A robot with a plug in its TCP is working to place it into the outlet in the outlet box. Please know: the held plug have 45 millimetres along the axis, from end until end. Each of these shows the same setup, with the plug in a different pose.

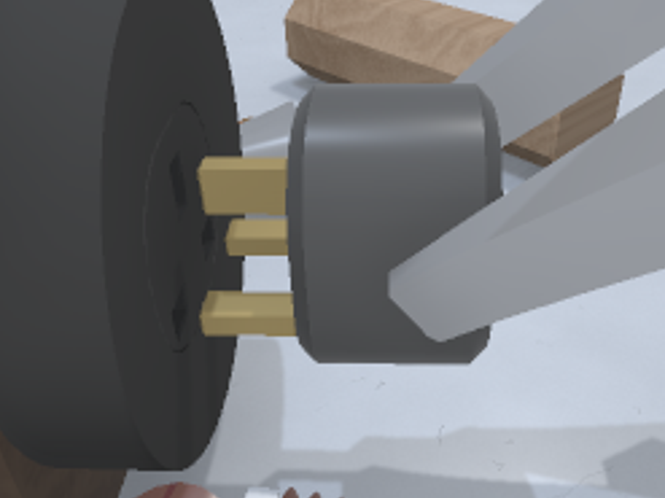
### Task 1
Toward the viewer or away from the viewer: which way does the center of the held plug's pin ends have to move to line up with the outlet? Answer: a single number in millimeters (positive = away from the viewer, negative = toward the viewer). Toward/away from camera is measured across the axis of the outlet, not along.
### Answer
0

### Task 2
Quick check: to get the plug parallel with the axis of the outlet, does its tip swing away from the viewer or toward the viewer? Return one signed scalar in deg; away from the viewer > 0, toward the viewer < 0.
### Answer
0

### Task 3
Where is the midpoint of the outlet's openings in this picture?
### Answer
[186, 225]

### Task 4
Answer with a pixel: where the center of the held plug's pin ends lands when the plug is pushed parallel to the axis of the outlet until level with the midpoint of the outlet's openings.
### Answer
[186, 225]

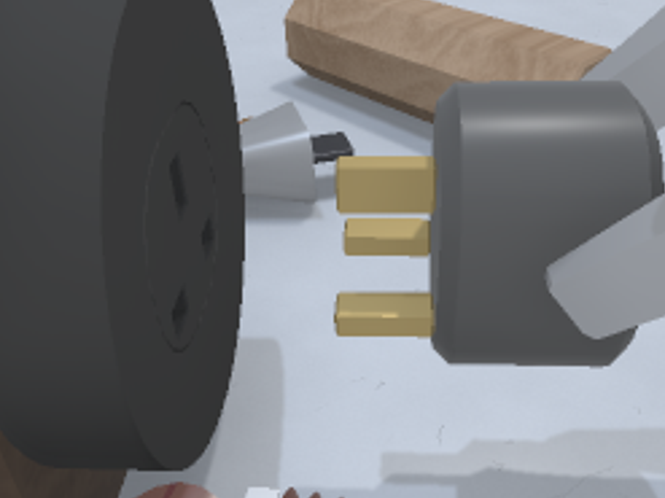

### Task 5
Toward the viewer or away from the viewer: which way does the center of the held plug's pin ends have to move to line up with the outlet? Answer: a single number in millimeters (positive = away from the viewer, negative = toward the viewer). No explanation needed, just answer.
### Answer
0

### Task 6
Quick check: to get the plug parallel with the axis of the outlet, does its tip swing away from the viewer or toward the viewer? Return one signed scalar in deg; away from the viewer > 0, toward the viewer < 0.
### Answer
0

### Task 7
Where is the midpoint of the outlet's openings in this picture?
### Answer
[186, 225]

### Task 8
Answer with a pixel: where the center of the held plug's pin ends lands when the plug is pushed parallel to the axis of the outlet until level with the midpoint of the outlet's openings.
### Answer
[186, 224]

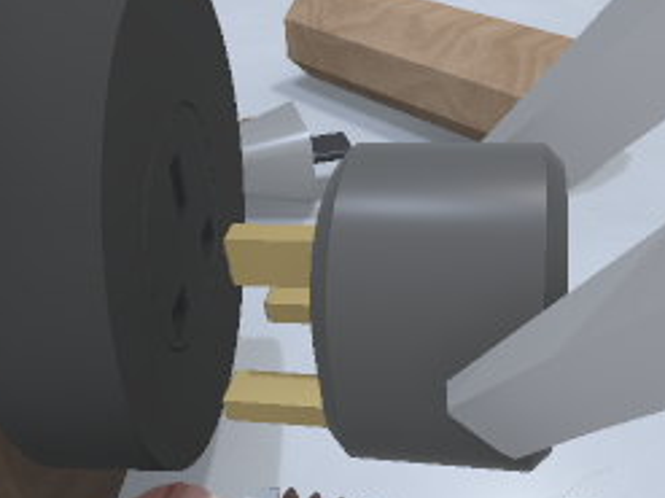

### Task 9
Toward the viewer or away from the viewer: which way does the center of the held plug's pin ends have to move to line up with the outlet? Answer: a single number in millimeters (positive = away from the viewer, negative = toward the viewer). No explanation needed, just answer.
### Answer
13

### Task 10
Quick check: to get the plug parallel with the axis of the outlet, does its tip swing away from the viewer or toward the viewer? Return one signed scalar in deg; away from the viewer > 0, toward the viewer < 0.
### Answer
-8

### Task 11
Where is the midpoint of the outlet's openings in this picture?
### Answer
[186, 225]

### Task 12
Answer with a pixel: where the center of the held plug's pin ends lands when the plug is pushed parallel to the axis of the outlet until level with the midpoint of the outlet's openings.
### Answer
[163, 295]

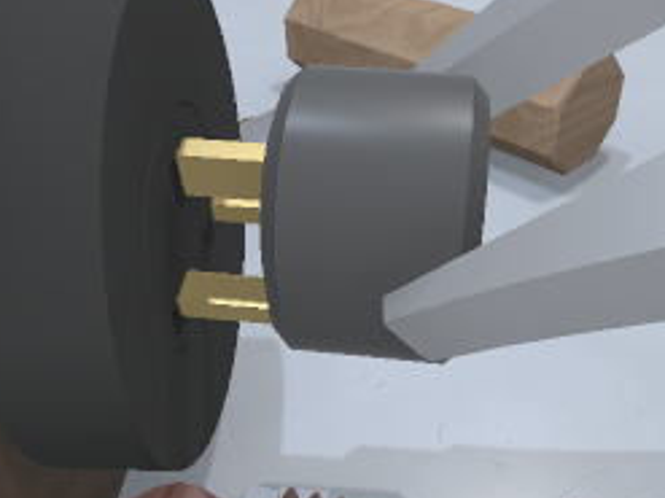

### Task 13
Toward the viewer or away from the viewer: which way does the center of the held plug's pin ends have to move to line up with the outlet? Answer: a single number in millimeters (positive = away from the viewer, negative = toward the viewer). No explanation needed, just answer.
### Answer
3

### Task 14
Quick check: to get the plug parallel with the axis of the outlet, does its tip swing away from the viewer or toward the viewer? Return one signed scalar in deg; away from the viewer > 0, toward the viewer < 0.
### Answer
-2

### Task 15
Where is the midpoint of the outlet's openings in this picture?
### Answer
[186, 225]

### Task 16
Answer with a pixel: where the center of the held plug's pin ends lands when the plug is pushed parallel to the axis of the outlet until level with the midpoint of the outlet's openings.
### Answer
[180, 202]
